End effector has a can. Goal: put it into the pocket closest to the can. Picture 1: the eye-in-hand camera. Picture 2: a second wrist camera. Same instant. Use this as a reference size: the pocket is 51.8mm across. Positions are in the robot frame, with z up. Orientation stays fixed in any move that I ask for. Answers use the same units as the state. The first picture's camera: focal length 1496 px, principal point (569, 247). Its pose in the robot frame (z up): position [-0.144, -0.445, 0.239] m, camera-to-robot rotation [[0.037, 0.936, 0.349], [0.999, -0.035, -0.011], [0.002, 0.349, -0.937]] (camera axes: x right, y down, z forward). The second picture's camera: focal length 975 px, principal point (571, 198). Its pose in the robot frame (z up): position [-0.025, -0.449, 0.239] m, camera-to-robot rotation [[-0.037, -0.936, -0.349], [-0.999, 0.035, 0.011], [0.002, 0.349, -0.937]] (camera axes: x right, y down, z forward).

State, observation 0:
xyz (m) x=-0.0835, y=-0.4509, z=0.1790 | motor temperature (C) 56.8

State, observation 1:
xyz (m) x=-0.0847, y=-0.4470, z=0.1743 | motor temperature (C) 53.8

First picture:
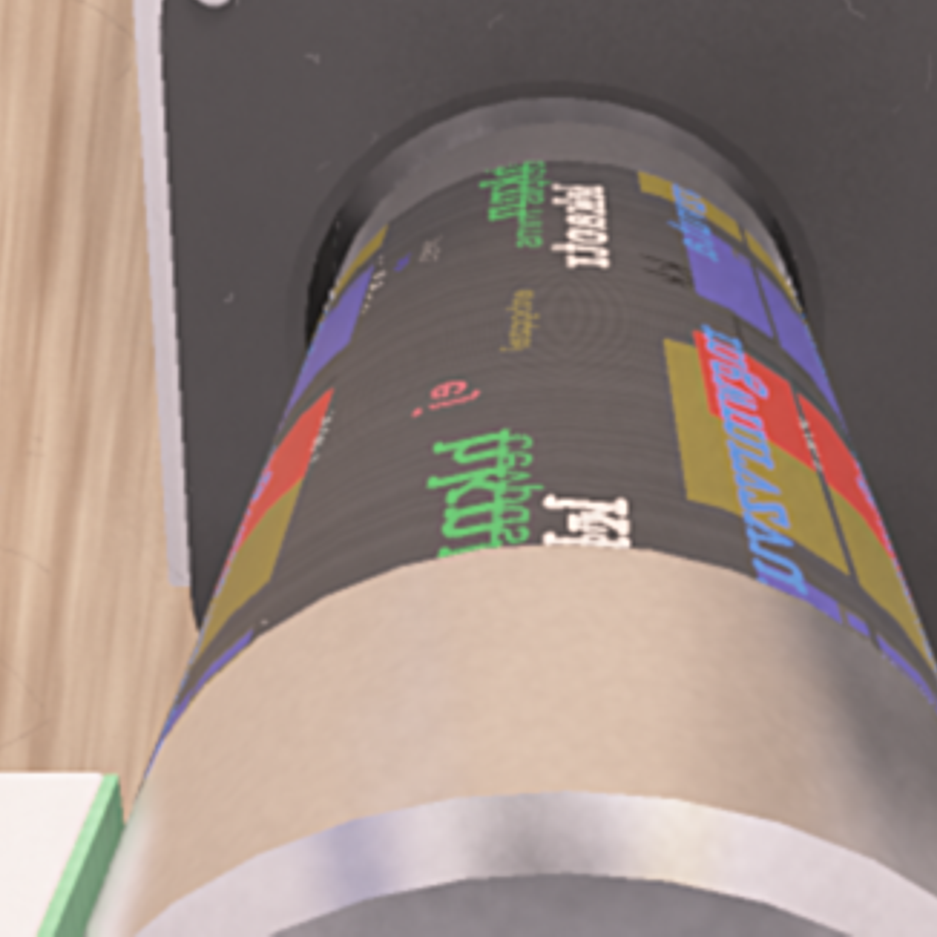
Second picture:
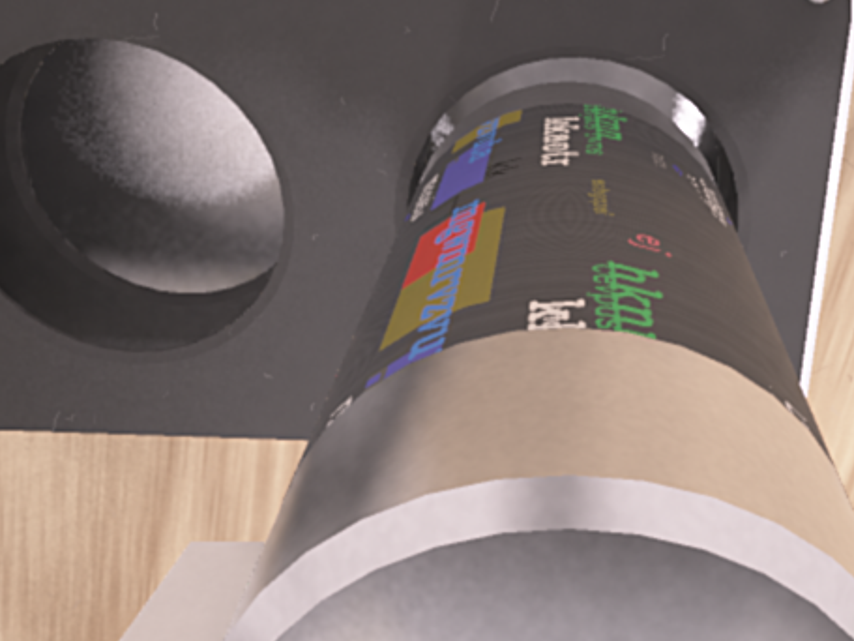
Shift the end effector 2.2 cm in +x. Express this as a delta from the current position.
x=0.0220, y=0.0000, z=0.0000
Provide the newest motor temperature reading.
53.8 C
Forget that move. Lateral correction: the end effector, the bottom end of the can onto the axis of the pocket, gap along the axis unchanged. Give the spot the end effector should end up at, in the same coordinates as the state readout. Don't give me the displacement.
x=-0.0842, y=-0.4478, z=0.1743
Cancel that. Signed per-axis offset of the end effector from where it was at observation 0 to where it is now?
x=-0.0012, y=0.0039, z=-0.0047
